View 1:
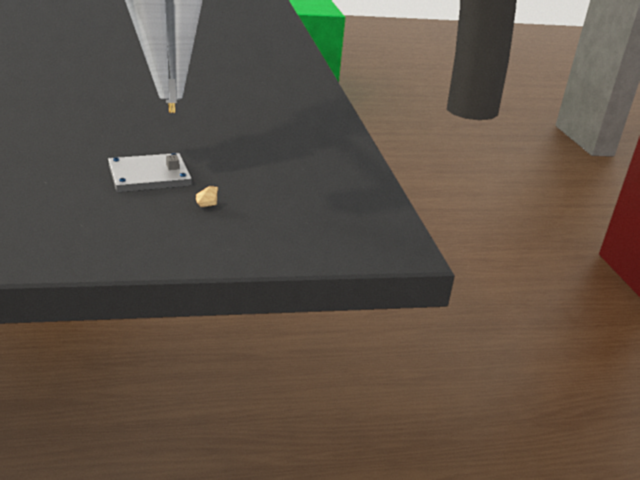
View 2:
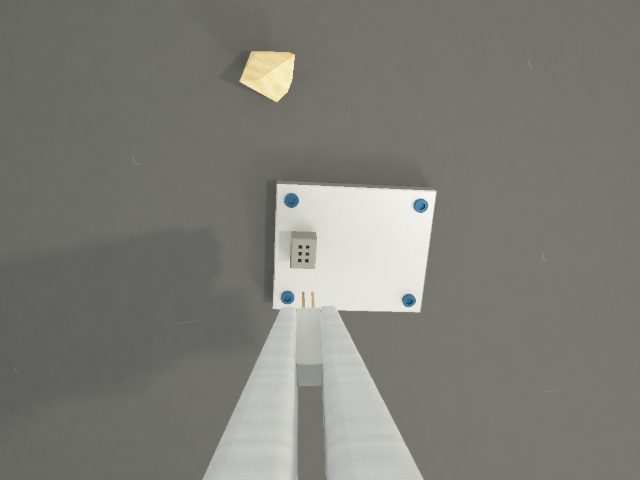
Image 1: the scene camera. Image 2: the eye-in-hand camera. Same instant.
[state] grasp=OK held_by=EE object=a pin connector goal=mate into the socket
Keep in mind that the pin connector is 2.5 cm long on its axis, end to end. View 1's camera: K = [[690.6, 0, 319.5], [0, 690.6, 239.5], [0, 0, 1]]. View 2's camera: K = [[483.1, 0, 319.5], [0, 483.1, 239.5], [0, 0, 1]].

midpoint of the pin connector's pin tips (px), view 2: x=308, y=299
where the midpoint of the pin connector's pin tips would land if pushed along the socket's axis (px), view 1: x=173, y=158
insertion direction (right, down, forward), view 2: [-0.07, -0.31, 0.95]
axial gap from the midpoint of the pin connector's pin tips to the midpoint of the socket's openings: 39 mm

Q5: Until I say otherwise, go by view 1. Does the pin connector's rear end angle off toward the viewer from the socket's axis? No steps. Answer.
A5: no

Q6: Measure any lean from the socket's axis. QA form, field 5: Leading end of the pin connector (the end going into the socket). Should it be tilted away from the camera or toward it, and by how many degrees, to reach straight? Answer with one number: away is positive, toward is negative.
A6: 19°
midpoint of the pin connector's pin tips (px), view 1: x=172, y=112

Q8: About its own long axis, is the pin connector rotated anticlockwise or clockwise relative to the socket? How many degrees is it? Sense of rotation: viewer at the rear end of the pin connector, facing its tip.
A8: anticlockwise, 4°
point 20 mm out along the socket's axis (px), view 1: x=172, y=134
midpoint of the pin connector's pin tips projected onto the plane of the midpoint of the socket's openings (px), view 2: x=302, y=252

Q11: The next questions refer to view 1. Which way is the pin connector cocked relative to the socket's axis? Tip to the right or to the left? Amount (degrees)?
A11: right, 3°

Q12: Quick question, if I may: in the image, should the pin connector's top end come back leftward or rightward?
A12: It should come back 3° rightward.
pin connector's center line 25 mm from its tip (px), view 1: x=169, y=79

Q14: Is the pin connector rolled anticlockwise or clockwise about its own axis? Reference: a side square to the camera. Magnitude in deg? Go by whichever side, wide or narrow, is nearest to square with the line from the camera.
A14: Hard to tell from this view: probably between 31° clockwise and 30° anticlockwise. A closer look or another angle would help.
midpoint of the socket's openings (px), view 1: x=172, y=157
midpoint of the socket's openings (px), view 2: x=303, y=253
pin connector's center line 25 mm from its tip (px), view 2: x=309, y=374
